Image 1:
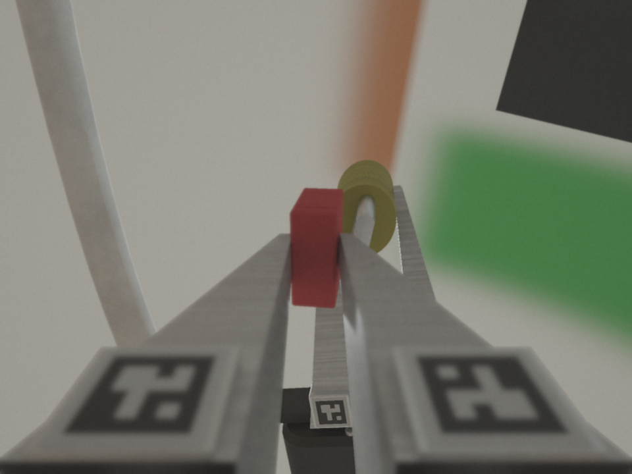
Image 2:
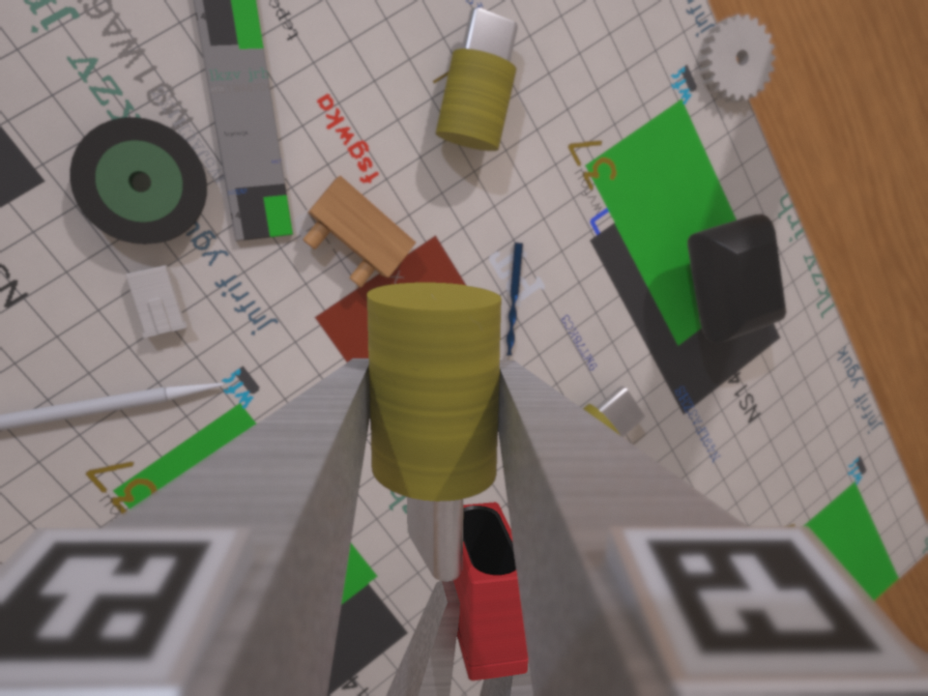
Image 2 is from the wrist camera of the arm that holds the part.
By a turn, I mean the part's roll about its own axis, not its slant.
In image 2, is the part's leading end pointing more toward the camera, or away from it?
Away
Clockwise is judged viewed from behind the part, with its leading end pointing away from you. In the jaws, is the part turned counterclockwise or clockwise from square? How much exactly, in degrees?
19.1° counterclockwise
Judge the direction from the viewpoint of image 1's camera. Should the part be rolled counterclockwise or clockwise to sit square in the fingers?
Counterclockwise
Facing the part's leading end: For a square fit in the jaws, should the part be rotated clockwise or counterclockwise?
Counterclockwise
